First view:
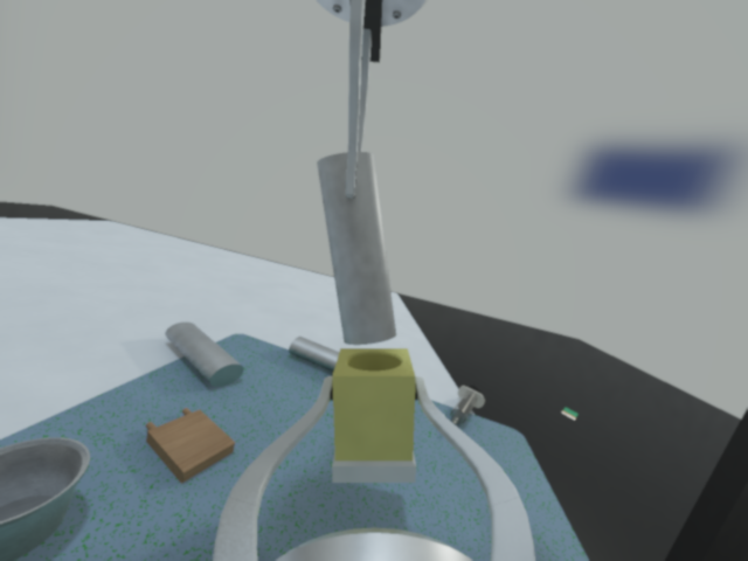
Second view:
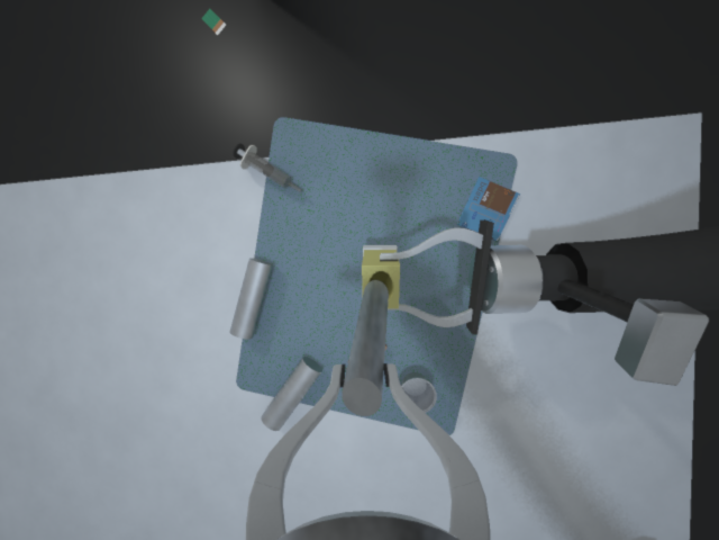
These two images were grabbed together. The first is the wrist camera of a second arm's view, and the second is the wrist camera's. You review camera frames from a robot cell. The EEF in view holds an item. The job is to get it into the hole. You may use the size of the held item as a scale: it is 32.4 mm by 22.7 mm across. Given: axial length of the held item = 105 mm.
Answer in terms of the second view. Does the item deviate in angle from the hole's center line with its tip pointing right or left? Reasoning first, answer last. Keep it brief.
Tip at (375, 295)
50 mm back along its center line: (370, 332)
If it were straight, that would be at (376, 325)
The difference has a component of 5.5 px left
At about 1.36 px/mm, that's 5.5 / 1.36 = 4.0 mm
Its rear end leans asin(4.0 / 50) = 5° that way, so its tip points right
Answer: Right
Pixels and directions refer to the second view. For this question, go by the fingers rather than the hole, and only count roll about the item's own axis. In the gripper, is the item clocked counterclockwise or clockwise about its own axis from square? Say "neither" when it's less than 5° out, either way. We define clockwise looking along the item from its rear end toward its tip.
neither
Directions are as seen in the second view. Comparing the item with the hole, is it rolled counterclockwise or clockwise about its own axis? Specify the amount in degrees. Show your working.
Across its tip, its midline runs from (363, 295) to (388, 296)
Matched to the hole, that would run from (363, 295) to (388, 296)
So it's rolled about 0°
Answer: 0°
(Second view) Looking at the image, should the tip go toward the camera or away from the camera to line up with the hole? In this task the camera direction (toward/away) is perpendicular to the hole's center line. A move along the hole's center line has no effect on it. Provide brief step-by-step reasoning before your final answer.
The second view: tip at (375, 295), hole at (380, 287)
The first view: tip at (370, 337), hole at (374, 360)
Let g be the gap along the axis, d the offset away from the second view's camera, and s the offset to the right in the second view
s ≈ -4.6 mm
In the second view it looks 7.0 mm out along the axis: 0.4 g + 0.91 d + 0.02 s = 7.0
In the first view it looks 13.1 mm out along the axis: 0.89 g - 0.01 d - 0.45 s = 13.1
Solving: g = 12.4 mm, d = 2.3 mm
Answer: Toward
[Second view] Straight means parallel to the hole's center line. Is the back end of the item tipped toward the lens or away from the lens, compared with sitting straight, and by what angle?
Away from the lens, 8°
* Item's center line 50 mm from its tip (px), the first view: (358, 256)
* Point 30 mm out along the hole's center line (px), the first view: (374, 312)
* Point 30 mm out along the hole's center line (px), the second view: (381, 302)
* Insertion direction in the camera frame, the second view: [0.06, -0.34, 0.94]
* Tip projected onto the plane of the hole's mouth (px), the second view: (375, 290)
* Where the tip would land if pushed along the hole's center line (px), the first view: (370, 357)
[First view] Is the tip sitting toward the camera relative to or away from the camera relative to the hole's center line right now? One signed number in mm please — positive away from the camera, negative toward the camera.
4.5
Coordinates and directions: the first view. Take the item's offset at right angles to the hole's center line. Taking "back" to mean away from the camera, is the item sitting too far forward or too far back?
too far back
